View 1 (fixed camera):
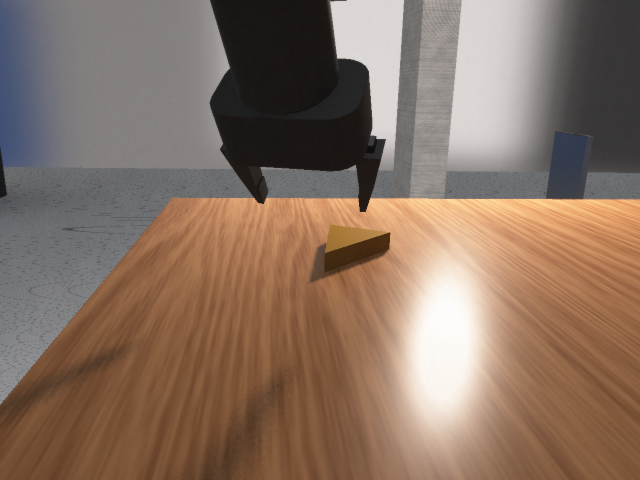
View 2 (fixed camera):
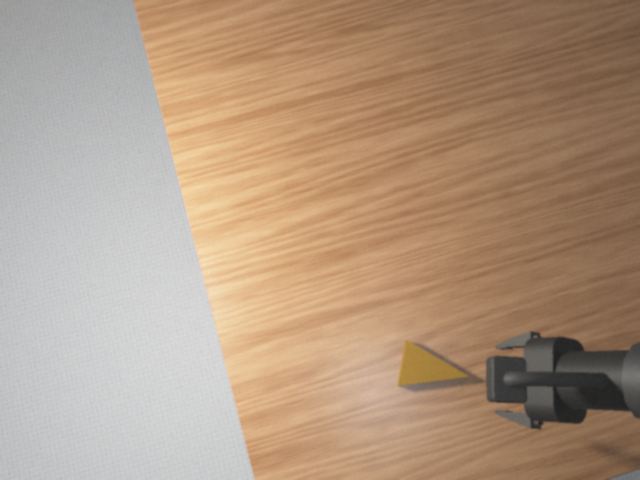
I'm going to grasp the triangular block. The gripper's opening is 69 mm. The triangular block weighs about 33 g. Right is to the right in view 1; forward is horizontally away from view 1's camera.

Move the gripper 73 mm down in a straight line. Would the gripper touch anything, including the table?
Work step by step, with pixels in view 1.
Path of the gripper's tip: (312, 201) to (310, 298)
Height above the table: 60 mm to -13 mm
After 56 mm, a finger hits the table at (356, 290).
Answer: Yes
